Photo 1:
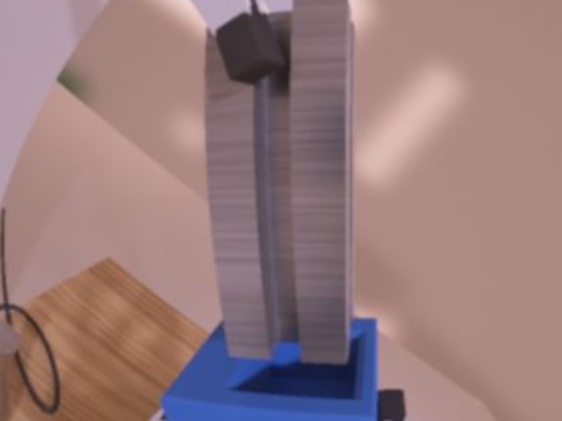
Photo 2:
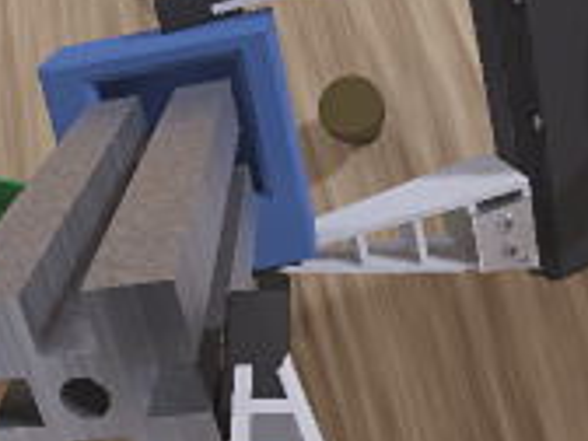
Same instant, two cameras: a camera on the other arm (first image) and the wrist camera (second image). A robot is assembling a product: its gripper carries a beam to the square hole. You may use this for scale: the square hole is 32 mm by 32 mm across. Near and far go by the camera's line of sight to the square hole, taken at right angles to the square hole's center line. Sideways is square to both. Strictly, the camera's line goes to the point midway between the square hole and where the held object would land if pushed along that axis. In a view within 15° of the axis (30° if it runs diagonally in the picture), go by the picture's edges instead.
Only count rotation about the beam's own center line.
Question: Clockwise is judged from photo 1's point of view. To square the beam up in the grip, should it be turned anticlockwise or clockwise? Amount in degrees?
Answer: 11 deg clockwise
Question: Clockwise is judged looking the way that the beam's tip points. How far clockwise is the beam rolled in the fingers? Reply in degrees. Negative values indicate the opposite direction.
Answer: -11
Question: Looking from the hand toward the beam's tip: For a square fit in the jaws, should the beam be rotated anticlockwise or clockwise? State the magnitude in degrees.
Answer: 11 deg clockwise
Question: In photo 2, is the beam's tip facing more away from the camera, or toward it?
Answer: Away
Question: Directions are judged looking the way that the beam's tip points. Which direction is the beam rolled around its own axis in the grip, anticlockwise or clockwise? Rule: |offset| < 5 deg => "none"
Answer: Anticlockwise
